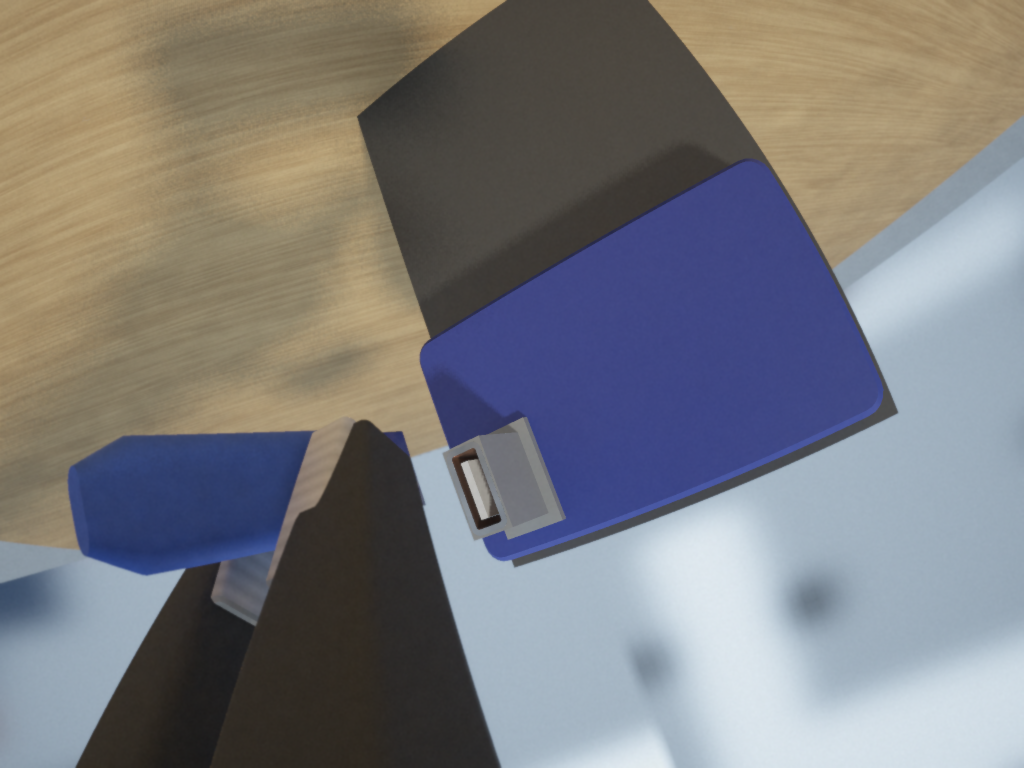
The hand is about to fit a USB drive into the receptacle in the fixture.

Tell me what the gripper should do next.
Move the USB drive 0.46 cm toward the bottom of the picture and 0.72 cm toward the viewer. Then slide it straight in.

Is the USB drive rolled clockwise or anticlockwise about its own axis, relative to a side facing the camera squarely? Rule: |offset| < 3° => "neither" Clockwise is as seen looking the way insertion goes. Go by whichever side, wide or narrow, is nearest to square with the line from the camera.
Anticlockwise
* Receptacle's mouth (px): (476, 489)
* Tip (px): (404, 472)
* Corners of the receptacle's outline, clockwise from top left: (451, 457), (474, 446), (502, 521), (477, 530)
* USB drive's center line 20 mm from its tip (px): (304, 485)
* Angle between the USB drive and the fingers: 50°
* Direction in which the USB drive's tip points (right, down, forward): [0.48, 0.03, 0.88]
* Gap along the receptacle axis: 0.78 cm
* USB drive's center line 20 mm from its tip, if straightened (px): (304, 485)
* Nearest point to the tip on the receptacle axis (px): (447, 495)
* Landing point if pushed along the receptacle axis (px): (434, 467)
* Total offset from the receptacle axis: 0.86 cm
